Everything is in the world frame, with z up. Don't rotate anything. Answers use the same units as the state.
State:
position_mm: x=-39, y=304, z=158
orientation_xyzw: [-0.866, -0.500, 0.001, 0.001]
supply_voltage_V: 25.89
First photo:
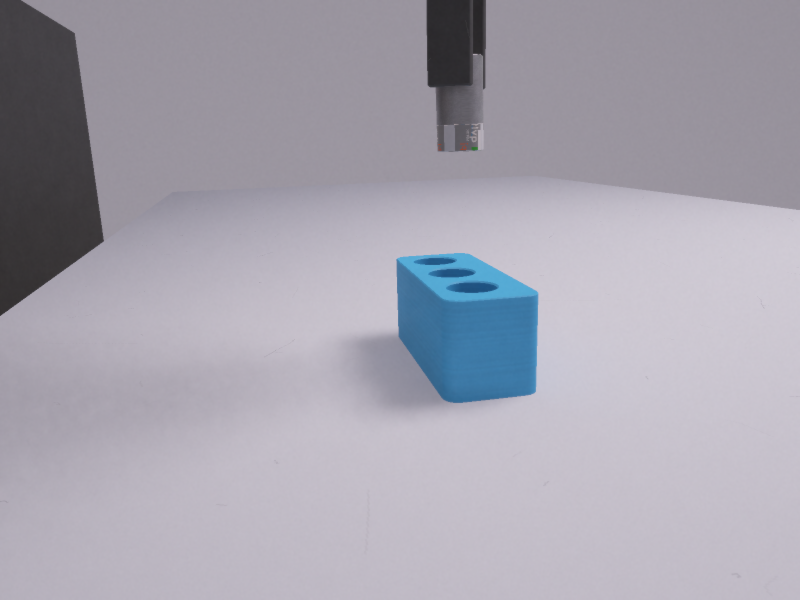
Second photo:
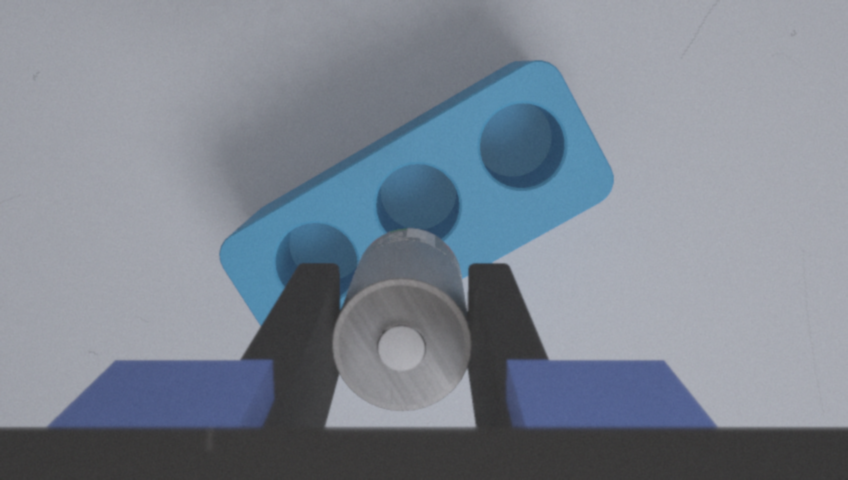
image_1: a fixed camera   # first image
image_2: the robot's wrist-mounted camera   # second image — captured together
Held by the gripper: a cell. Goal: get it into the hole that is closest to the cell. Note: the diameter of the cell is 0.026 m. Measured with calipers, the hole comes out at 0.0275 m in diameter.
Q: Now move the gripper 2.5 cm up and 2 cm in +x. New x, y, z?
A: x=-19, y=304, z=183
